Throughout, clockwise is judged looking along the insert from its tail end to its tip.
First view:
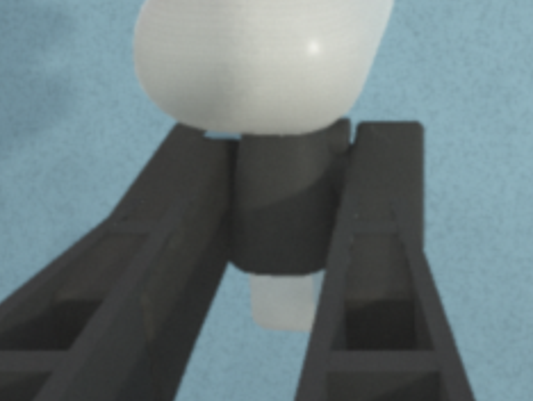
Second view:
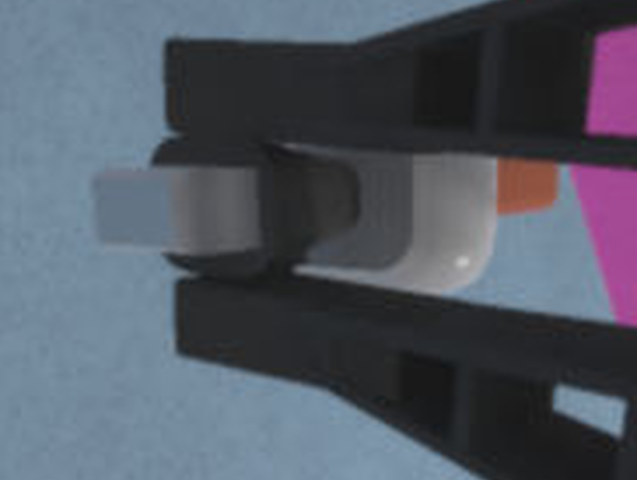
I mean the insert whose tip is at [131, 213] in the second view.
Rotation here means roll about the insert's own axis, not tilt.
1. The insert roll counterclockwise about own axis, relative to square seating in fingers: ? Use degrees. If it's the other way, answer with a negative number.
-4

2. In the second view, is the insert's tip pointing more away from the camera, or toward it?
toward
